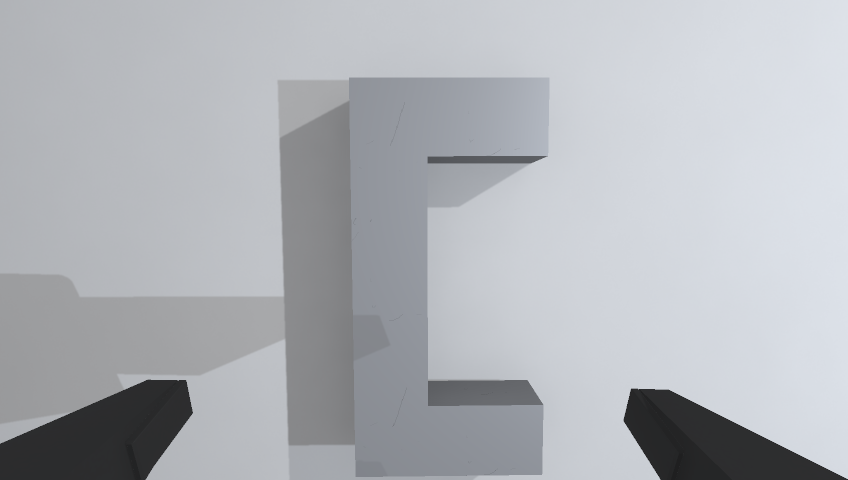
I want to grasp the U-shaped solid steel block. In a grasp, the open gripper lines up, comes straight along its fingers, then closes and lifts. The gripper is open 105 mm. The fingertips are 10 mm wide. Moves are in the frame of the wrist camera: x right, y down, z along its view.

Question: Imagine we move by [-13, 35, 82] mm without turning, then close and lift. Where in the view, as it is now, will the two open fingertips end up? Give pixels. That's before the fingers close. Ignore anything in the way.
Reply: [269, 402] and [504, 406]

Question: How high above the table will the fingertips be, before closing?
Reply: -9 mm

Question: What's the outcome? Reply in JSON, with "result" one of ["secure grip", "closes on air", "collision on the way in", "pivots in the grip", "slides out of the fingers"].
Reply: {"result": "collision on the way in"}

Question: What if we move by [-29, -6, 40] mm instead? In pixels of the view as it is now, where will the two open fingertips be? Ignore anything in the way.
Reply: [175, 332] and [484, 338]
